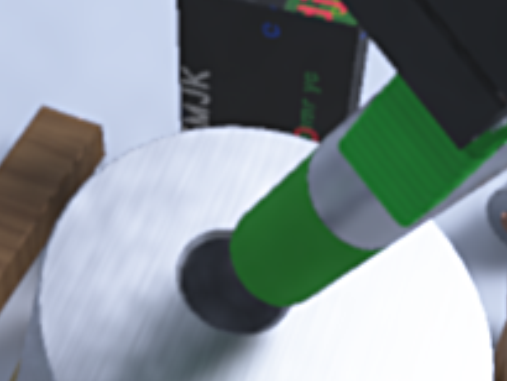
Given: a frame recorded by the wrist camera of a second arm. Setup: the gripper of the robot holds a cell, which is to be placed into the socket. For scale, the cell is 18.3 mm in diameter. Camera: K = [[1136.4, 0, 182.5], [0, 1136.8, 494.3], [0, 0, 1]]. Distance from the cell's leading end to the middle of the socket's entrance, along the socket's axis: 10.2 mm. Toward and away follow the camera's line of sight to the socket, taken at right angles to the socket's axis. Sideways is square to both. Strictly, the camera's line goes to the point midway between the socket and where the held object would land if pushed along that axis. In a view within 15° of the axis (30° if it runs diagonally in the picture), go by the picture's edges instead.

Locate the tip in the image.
(278, 255)

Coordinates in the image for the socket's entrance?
(235, 281)

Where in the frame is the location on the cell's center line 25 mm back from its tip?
(352, 198)

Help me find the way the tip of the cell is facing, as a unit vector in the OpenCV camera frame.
[-0.36, 0.15, 0.92]

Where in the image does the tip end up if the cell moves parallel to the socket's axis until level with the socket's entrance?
(261, 287)

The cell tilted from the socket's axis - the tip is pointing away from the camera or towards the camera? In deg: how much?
away, 7 degrees

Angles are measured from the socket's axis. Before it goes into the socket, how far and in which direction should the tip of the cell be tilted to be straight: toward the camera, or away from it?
7° toward the camera

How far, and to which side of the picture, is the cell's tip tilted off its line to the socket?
12° to the left

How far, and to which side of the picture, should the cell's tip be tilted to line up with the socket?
12° to the right
